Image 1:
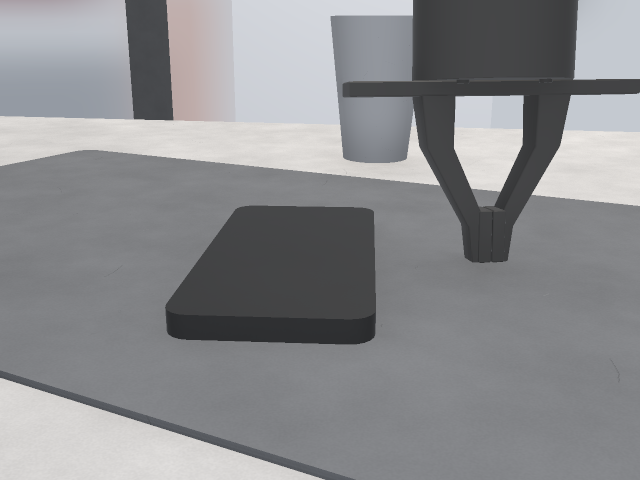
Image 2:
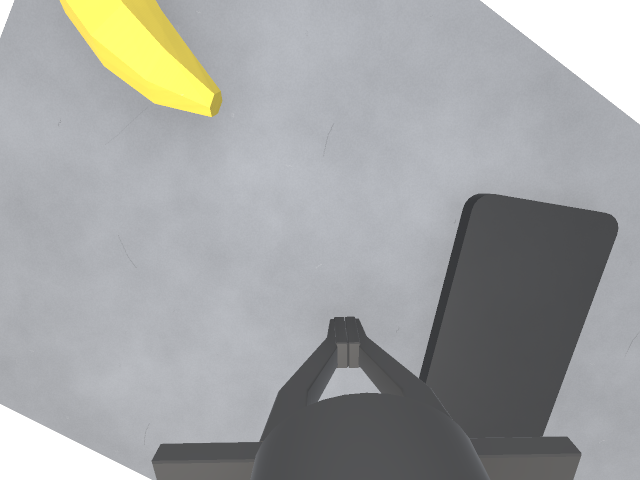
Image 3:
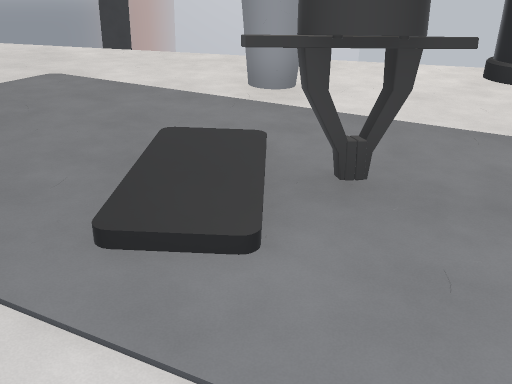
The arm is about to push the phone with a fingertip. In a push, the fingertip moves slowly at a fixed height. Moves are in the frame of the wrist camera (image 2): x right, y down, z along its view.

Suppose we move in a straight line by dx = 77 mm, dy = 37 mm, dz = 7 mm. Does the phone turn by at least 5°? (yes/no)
yes

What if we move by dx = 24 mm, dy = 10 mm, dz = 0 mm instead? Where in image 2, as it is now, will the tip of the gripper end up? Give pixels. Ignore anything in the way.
[389, 345]
